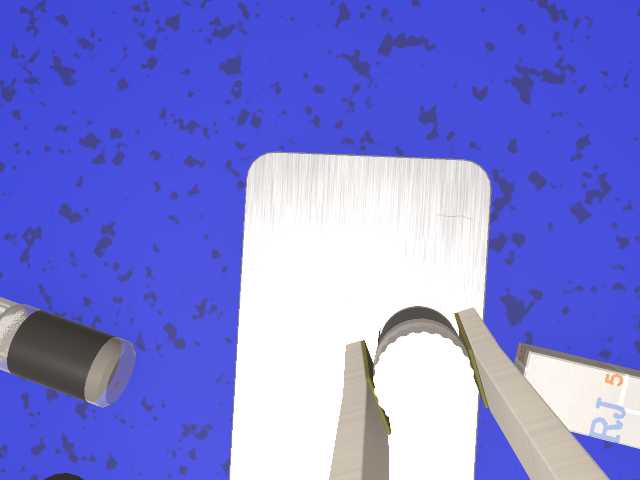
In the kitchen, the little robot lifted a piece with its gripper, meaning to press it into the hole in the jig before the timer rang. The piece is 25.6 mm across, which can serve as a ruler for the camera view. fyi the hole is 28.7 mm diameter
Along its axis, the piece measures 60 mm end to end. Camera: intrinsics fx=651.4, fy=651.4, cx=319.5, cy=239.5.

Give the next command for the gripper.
It's lined up and straight, so push it straight in.
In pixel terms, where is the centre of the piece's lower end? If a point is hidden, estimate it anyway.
[418, 343]
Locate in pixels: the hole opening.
[420, 341]
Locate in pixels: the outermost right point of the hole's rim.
[464, 342]
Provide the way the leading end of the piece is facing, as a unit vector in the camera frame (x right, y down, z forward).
[0.13, 0.01, 0.99]
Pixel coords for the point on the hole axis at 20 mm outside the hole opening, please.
[422, 351]
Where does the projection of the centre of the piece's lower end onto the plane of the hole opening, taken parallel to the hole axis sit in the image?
[418, 342]
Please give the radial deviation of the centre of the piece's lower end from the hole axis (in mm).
1.0 mm
